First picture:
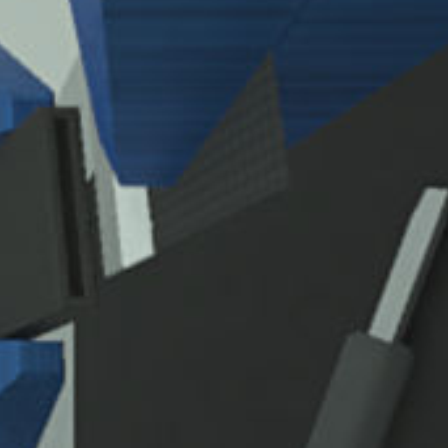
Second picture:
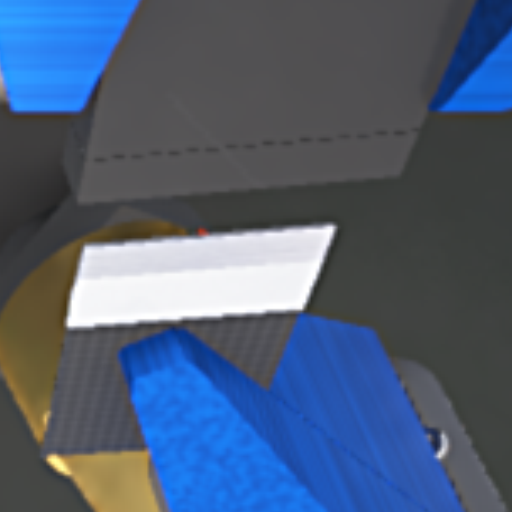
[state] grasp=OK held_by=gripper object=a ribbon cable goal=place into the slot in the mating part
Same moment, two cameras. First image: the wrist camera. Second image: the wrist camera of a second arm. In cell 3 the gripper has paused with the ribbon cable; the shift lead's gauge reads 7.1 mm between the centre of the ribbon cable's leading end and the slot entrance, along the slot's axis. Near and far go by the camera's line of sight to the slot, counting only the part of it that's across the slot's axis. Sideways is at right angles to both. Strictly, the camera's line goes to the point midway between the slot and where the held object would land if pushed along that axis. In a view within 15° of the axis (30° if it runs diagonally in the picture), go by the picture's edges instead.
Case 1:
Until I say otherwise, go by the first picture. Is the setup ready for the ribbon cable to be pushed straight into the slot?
Yes. It's lined up and straight, so guide it straight in.
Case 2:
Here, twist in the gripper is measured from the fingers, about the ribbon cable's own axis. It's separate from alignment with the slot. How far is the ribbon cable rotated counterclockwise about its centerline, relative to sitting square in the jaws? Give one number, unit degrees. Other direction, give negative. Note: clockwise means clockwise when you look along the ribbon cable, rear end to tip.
0
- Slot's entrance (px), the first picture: (70, 204)
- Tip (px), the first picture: (98, 184)
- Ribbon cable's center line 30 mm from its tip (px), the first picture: (268, 64)
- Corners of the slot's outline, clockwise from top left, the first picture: (55, 117), (68, 117), (85, 295), (72, 295)
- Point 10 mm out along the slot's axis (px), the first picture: (110, 176)
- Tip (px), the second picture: (207, 235)
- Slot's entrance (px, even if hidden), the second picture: (225, 172)
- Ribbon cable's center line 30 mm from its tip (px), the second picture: (143, 447)
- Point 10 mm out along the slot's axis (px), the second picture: (199, 259)
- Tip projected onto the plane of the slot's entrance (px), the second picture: (226, 172)
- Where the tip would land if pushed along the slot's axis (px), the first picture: (70, 204)
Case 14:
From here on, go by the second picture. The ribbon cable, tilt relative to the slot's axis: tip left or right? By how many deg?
0°
